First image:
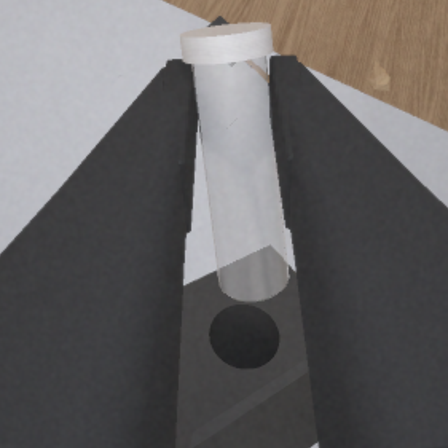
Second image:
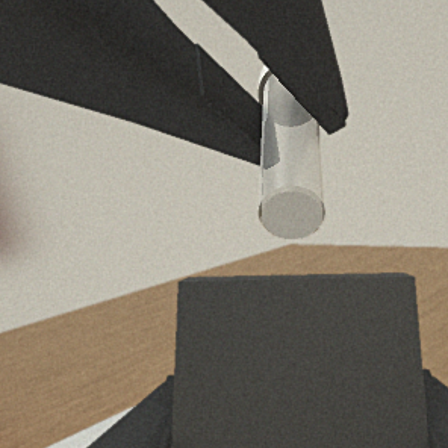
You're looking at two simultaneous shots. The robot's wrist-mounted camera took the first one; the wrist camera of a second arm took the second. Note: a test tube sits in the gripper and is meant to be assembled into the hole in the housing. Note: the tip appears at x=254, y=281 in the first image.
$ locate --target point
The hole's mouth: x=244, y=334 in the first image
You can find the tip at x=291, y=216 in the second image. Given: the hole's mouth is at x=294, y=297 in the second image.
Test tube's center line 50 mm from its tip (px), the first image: x=231, y=87
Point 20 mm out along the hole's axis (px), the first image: x=250, y=282
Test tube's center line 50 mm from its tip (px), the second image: x=290, y=109
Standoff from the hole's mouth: 22 mm
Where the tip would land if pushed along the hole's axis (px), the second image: x=293, y=294
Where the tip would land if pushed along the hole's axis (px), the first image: x=247, y=340

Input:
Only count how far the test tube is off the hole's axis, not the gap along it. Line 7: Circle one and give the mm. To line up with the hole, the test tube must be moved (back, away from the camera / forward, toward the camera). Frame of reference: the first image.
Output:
Back, away from the camera, 1 mm

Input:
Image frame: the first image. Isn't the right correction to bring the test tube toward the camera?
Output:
No

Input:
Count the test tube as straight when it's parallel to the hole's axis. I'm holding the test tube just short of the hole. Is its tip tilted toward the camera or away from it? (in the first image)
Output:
Toward the camera.

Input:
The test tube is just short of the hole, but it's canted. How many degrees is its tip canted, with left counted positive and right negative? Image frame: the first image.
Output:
-12°

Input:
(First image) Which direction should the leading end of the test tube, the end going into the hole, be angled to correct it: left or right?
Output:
left
